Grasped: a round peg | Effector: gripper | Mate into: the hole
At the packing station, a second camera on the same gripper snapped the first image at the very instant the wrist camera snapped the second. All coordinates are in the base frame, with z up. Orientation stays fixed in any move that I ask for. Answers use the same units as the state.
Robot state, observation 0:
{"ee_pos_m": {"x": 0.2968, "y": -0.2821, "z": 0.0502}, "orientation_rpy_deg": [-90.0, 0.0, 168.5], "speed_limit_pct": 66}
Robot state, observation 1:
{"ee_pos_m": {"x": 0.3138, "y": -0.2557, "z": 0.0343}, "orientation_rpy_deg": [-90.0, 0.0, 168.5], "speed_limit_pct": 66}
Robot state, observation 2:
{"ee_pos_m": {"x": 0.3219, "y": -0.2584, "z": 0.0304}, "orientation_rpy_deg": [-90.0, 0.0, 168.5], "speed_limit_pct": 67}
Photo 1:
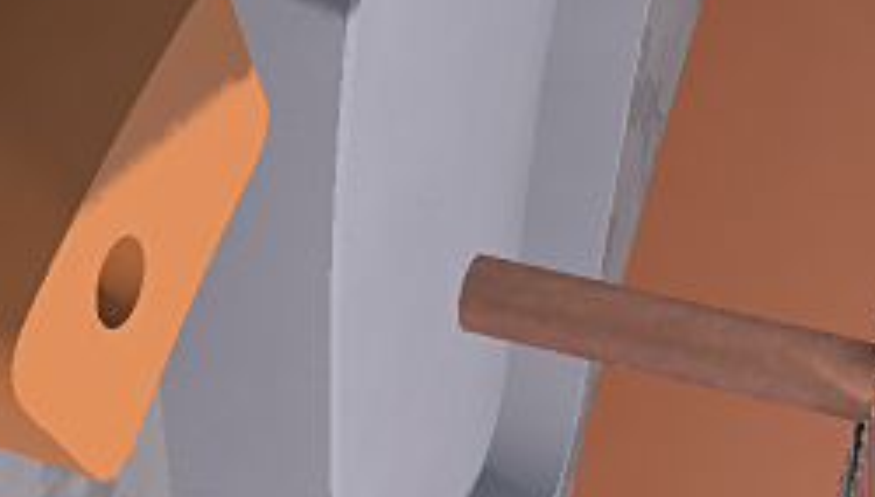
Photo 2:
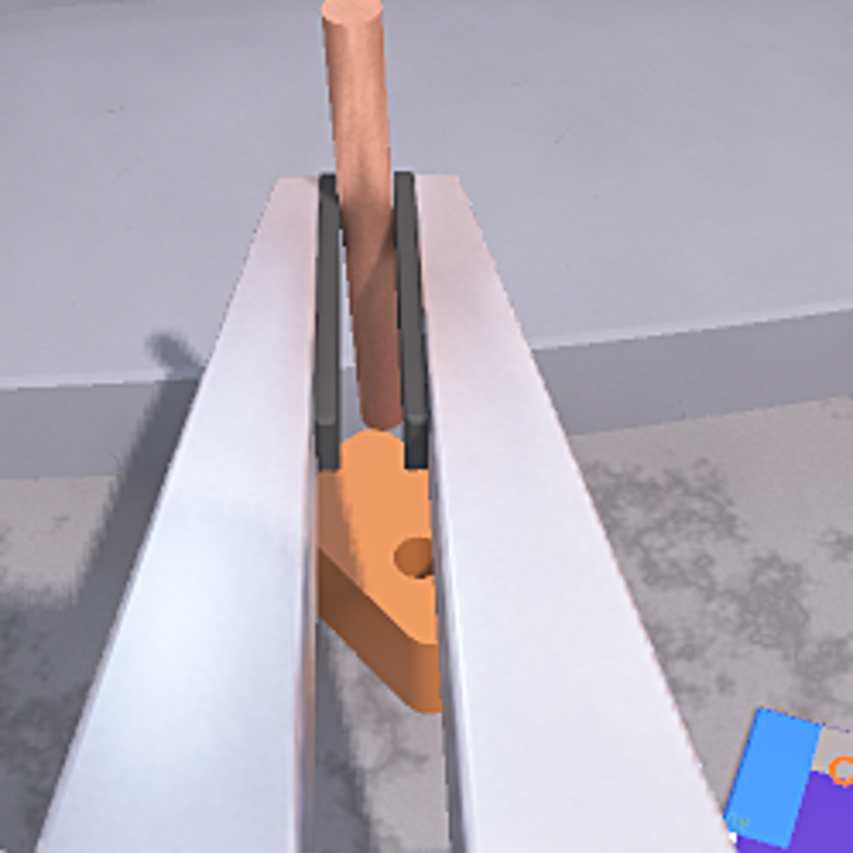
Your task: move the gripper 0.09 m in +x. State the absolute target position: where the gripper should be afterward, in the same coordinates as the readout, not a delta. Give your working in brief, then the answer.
Now at {"x": 0.3219, "y": -0.2584, "z": 0.0304}
Move by {"x": 0.0900, "y": 0.0000, "z": 0.0000}
x: 0.3219 + 0.0900 = 0.4119
y: -0.2584 + 0.0000 = -0.2584
z: 0.0304 + 0.0000 = 0.0304
=> {"x": 0.4119, "y": -0.2584, "z": 0.0304}
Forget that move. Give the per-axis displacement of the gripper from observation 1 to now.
{"x": 0.0081, "y": -0.0027, "z": -0.0039}
